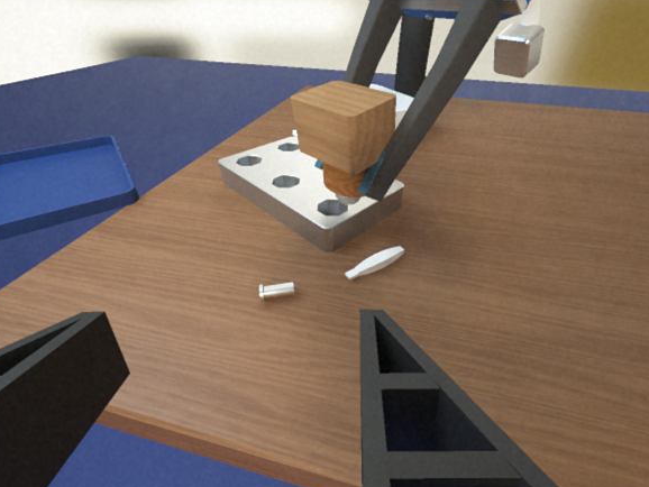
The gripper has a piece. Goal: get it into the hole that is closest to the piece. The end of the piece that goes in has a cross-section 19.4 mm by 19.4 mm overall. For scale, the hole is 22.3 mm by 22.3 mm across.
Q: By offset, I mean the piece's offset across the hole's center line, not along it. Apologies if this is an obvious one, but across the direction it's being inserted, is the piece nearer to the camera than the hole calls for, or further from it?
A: nearer

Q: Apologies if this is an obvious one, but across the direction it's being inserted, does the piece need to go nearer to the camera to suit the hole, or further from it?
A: further

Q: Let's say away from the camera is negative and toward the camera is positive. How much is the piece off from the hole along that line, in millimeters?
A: +2.8 mm

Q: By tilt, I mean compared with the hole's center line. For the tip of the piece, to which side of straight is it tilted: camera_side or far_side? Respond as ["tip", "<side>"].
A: ["tip", "far_side"]

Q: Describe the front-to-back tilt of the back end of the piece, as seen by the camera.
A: Leaning toward the camera

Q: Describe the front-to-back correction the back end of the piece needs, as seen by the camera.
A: Leaning away from the camera

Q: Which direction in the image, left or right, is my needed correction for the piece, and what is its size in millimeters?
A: Left, 12.2 mm

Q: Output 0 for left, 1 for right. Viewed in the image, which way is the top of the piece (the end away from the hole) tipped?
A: 0
